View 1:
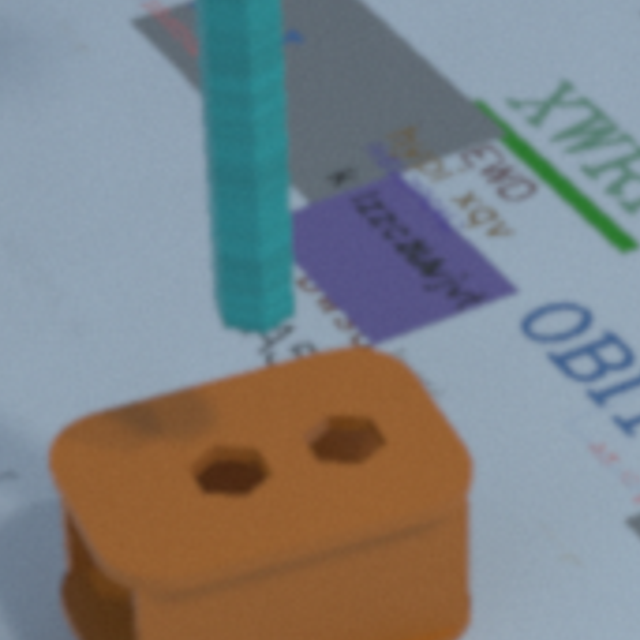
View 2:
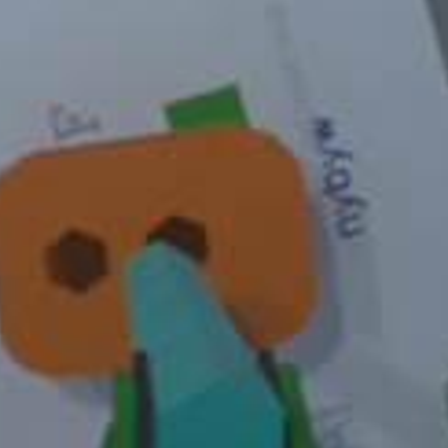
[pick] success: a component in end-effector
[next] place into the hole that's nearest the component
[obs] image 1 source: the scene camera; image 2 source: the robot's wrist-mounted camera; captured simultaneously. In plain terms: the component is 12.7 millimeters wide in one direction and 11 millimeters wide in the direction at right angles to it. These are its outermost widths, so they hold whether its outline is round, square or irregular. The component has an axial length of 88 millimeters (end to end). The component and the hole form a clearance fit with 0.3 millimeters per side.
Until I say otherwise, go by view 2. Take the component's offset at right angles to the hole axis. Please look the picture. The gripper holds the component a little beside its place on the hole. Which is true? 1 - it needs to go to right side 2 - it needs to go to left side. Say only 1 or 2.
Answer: 1

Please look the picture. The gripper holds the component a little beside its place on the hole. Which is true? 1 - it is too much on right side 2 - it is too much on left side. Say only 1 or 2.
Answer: 2

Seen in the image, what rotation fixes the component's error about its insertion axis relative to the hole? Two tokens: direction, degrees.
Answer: anticlockwise 8.2
